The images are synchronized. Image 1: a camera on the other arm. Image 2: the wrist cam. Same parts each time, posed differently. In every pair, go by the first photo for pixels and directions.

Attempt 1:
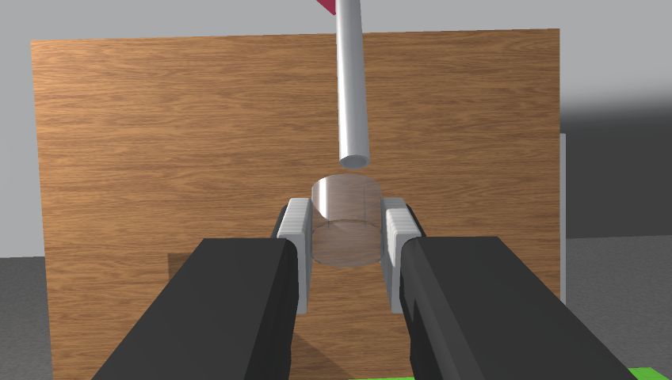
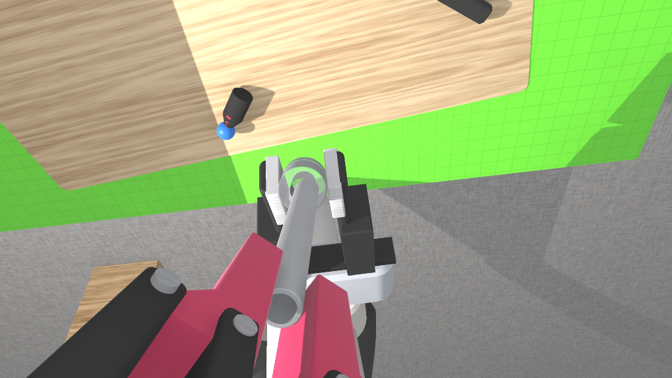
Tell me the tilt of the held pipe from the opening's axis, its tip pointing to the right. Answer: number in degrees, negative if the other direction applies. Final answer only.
1

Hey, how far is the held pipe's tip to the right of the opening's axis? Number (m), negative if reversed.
0.0031

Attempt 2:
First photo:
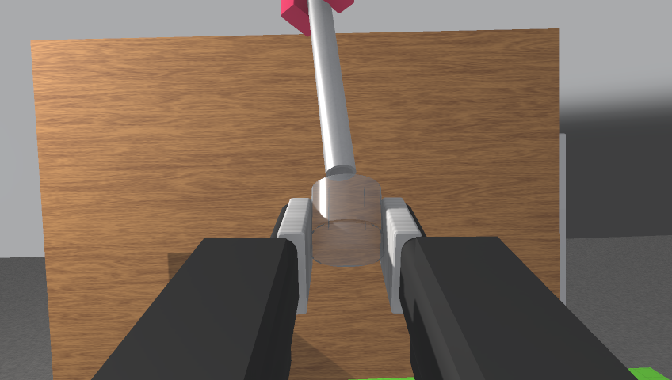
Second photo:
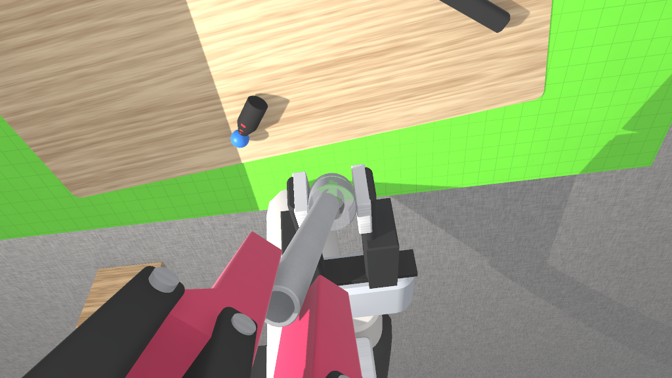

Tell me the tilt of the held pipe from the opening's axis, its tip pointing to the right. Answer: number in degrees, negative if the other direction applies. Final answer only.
6

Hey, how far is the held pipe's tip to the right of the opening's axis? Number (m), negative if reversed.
-0.0018
